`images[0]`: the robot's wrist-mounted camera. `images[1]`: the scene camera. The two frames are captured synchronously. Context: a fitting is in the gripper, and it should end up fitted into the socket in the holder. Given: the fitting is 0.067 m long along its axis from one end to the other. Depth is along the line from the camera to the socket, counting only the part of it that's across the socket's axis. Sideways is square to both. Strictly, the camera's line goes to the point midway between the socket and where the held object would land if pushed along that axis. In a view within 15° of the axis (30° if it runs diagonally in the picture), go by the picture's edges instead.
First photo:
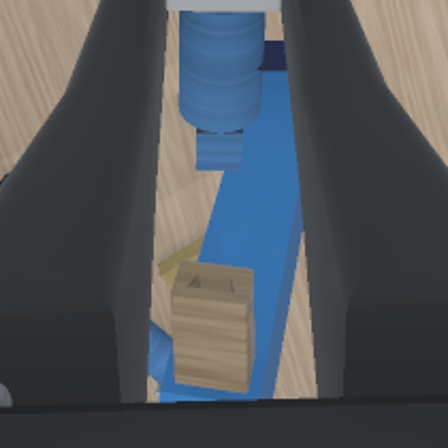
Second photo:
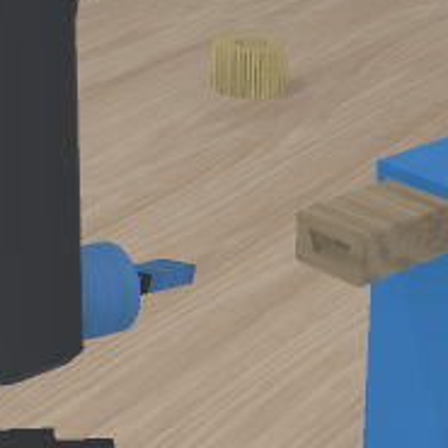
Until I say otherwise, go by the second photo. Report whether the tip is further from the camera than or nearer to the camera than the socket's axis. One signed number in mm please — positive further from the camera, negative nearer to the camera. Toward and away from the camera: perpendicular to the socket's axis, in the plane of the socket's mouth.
+0.1
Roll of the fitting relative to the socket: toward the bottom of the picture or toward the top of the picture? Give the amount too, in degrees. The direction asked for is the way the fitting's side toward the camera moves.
12° up
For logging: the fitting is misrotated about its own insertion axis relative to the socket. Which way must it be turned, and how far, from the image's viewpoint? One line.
clockwise 12 degrees
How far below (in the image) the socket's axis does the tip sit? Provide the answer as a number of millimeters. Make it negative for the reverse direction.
-3.9
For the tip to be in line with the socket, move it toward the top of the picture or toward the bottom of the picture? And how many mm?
3.9 mm down
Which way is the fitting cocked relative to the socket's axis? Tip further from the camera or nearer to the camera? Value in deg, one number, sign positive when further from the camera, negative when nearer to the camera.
0
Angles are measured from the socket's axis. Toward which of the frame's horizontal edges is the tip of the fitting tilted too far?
Toward the bottom edge
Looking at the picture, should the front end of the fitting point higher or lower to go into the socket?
higher
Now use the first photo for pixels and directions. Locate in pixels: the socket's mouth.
(212, 281)
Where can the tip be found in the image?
(218, 165)
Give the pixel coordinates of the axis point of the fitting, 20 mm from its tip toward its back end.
(221, 62)
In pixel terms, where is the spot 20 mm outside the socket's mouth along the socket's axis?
(210, 185)
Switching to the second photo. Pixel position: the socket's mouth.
(328, 248)
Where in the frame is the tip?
(181, 271)
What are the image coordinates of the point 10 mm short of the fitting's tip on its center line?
(121, 284)
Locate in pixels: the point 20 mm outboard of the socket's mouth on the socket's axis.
(227, 285)
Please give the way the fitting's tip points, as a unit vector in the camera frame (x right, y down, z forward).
[0.77, -0.03, 0.64]
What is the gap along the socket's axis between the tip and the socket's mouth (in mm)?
26.8
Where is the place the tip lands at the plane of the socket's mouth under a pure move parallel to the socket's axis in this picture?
(318, 222)
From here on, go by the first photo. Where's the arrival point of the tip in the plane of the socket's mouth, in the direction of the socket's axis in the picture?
(221, 298)
